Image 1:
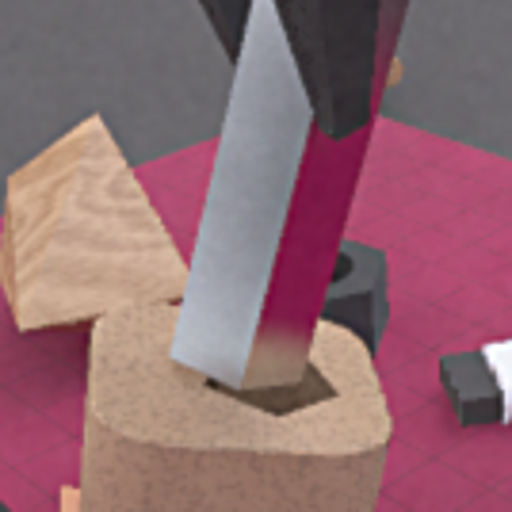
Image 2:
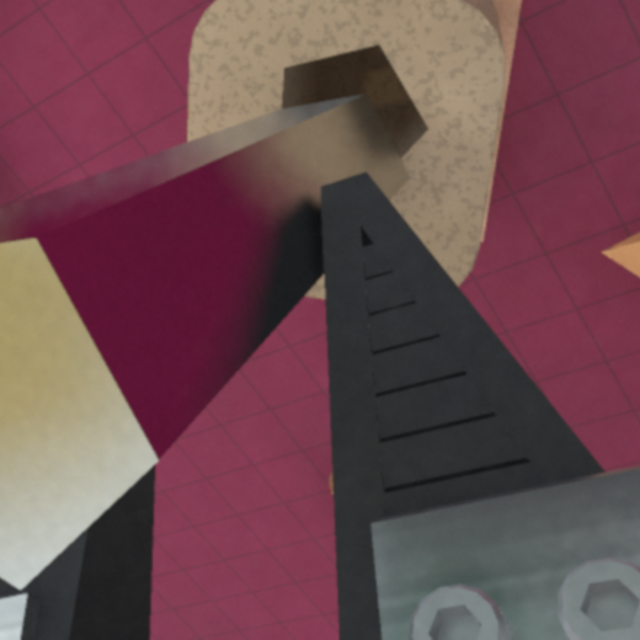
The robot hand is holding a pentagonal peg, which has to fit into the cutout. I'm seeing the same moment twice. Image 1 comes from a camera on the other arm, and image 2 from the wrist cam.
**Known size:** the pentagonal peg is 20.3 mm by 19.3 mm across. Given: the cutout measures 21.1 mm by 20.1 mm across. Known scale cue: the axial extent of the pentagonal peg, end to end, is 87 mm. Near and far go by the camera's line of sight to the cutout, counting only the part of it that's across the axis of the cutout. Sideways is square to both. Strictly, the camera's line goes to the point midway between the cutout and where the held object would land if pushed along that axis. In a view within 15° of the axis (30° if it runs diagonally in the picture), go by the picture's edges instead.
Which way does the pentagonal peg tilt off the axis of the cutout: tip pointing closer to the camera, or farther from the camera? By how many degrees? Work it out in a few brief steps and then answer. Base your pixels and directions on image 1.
If it were straight, the pentagonal peg would be seen about 61° from end-on
It's seen about 68° from end-on
Its back end leans 68 - 61 = 7° farther from the camera, so its tip points closer to the camera
So: 7° closer
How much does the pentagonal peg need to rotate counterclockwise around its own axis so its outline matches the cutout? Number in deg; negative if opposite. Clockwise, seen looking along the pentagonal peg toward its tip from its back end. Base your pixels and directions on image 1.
2
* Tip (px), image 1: (234, 361)
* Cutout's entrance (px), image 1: (270, 379)
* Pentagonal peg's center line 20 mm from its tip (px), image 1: (266, 237)
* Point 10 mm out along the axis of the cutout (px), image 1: (279, 321)
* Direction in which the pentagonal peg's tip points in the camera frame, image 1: [-0.27, 0.87, 0.42]
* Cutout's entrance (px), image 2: (346, 121)
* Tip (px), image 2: (332, 165)
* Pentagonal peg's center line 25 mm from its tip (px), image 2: (284, 198)
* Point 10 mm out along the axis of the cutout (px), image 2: (336, 140)
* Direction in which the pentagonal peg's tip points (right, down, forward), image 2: [0.32, -0.27, 0.91]
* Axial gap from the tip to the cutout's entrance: 2.1 mm
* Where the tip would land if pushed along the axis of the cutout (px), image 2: (334, 160)
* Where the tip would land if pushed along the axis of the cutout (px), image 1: (232, 372)
